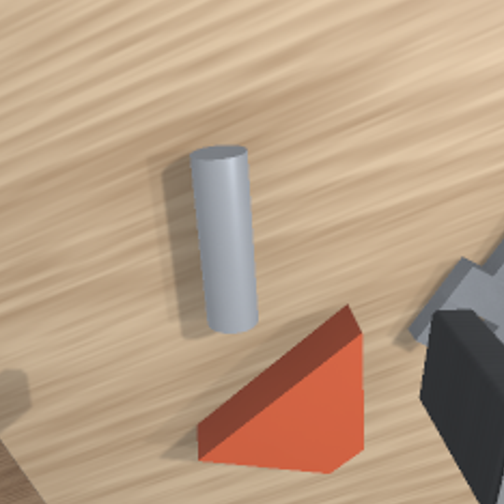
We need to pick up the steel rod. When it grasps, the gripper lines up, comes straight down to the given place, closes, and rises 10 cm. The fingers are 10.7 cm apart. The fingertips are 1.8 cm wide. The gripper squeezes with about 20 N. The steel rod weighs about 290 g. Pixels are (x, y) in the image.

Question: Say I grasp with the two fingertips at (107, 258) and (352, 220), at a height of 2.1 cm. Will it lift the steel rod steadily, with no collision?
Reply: No.
